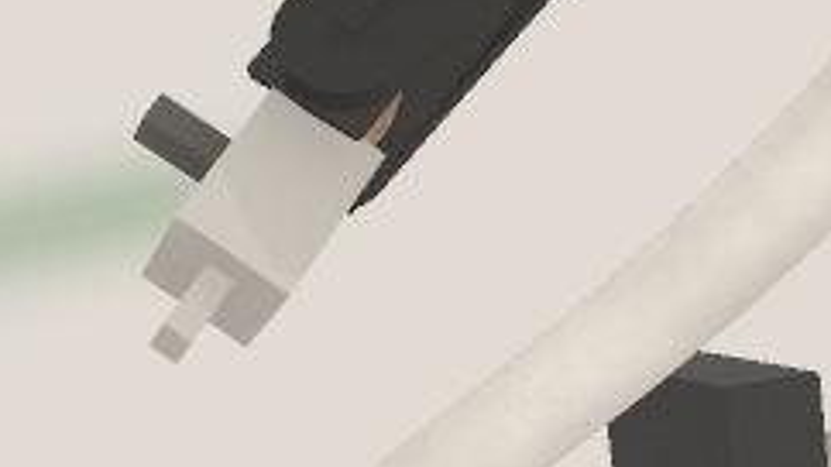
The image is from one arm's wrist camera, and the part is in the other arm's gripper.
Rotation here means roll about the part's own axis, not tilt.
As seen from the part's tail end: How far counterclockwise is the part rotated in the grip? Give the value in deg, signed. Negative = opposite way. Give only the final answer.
16

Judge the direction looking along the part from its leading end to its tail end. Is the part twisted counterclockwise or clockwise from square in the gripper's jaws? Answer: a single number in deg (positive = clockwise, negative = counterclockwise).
16
